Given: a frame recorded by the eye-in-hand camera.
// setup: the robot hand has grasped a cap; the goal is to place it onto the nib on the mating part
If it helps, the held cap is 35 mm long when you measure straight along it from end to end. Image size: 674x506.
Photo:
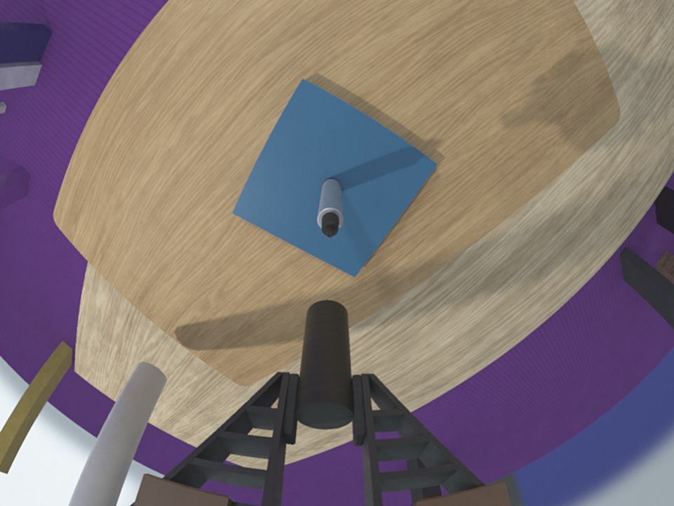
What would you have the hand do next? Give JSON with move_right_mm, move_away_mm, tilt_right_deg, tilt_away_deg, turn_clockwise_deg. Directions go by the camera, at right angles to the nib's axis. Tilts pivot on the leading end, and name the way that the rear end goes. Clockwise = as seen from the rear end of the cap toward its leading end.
{"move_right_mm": 0.0, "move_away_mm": 0.0, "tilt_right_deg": 0, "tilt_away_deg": 0, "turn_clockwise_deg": 0}
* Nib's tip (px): (329, 234)
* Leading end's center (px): (327, 315)
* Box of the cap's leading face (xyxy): [306, 299, 348, 330]
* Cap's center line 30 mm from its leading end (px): (324, 400)
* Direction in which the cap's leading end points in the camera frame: [0.00, -0.48, 0.88]
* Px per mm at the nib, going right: 2.1
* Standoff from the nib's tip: 5.9 cm
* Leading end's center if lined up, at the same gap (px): (327, 315)
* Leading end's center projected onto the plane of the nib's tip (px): (329, 234)
